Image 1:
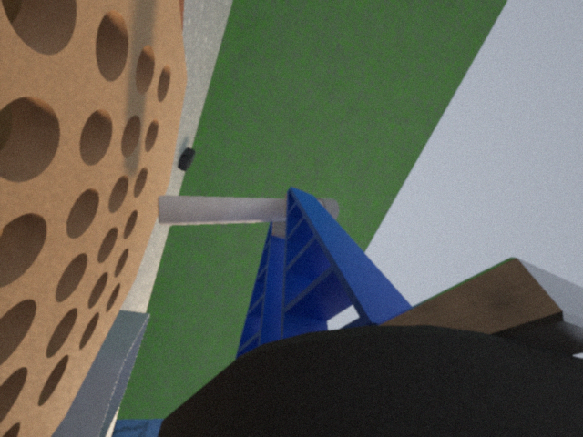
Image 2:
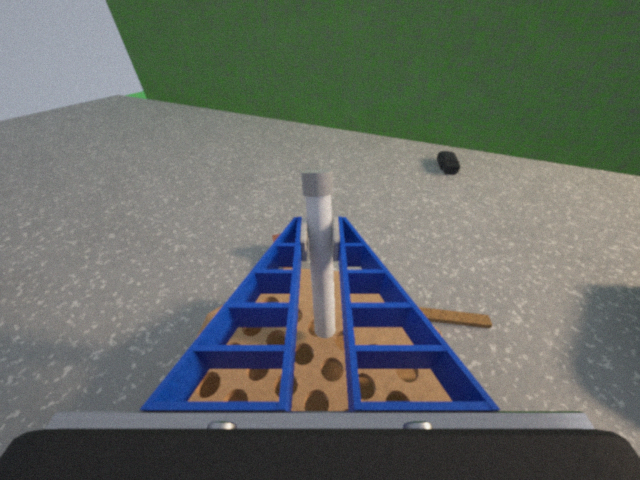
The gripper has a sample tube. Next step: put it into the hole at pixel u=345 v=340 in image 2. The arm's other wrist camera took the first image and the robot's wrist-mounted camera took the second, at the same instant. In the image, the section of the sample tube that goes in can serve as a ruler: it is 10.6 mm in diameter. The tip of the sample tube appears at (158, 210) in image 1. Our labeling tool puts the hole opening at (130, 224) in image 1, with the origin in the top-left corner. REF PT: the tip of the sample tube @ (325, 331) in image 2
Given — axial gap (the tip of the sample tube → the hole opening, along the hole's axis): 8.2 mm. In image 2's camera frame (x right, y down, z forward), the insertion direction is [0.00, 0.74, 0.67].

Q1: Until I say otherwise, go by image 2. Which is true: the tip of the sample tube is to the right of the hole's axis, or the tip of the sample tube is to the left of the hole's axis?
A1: Left
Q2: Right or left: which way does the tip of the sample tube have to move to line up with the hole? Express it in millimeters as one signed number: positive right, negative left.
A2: 11
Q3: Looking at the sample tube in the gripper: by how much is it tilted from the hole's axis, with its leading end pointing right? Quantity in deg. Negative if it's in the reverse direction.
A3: 5
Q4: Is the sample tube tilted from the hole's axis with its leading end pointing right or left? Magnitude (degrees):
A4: Right, 5°
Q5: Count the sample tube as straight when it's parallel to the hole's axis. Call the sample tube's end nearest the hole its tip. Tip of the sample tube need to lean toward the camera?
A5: No
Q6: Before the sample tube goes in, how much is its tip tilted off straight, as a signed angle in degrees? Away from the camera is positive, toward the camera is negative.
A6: -21°
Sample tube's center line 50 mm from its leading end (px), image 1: (282, 210)
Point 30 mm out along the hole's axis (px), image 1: (214, 244)
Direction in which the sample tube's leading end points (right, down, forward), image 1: [-0.84, 0.02, -0.54]
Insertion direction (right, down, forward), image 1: [-0.89, -0.29, -0.34]
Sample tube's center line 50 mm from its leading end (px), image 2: (320, 241)
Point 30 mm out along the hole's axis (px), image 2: (349, 309)
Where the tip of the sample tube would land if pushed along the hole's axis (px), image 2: (324, 339)
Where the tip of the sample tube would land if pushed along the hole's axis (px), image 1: (131, 202)
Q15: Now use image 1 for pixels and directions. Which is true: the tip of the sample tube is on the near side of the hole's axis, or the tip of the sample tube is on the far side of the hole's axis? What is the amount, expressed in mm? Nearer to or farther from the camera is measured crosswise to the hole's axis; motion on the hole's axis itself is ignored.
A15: Near side, 8 mm
